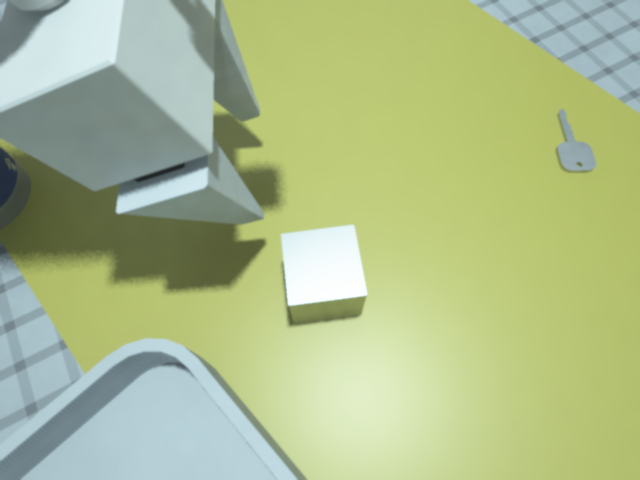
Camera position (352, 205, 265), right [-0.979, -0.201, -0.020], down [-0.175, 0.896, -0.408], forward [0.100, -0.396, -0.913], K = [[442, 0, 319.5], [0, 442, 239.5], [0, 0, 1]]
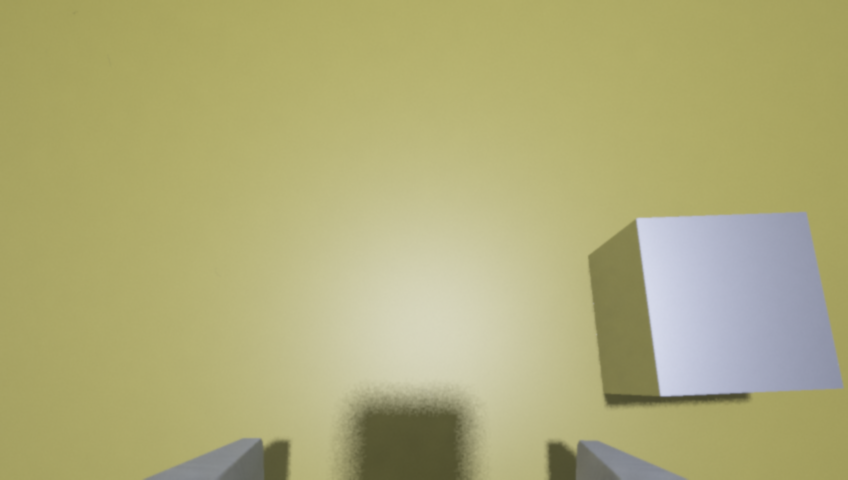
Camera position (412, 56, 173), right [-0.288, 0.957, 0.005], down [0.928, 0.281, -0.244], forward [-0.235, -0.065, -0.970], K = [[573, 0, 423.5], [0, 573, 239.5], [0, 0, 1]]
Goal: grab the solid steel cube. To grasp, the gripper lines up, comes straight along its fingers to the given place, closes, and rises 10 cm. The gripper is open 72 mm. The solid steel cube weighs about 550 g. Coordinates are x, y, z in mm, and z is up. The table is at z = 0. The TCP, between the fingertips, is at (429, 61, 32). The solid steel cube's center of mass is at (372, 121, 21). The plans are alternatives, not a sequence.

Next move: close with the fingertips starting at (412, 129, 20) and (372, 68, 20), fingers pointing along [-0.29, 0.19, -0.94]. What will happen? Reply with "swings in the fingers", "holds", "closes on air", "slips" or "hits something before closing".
slips

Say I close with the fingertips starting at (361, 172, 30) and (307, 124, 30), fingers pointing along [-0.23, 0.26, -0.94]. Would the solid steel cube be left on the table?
Yes

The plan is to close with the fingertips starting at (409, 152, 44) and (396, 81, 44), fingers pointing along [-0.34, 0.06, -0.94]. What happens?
The fingers miss it, and close on air.

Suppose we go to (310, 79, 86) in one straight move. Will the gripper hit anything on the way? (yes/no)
no
